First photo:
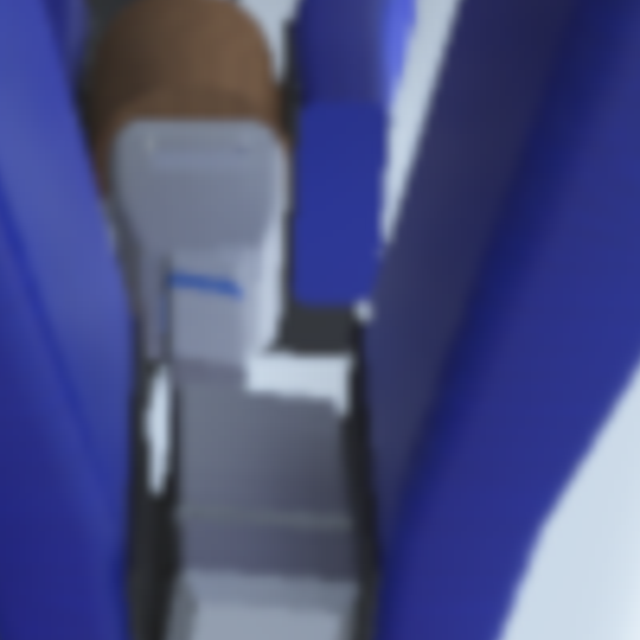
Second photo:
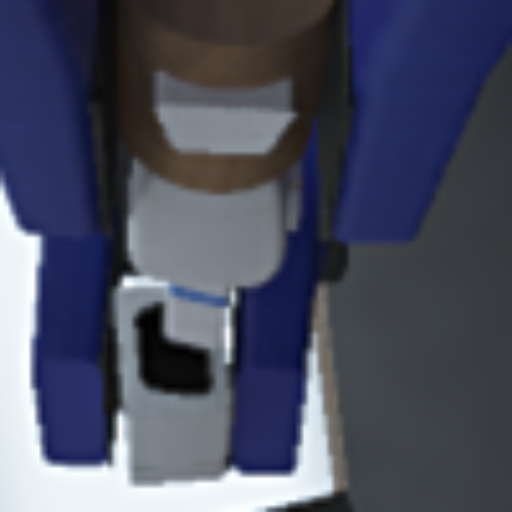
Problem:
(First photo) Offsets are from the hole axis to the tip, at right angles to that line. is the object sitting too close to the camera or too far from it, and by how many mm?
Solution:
too close to the camera, 1.2 mm
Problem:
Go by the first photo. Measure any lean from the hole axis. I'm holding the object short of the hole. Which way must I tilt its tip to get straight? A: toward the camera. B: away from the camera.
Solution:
A
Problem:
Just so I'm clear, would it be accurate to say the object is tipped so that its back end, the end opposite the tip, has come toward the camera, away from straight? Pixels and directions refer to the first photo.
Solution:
Yes
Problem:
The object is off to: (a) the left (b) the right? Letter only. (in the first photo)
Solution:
a
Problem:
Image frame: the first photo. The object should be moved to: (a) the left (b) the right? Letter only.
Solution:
b
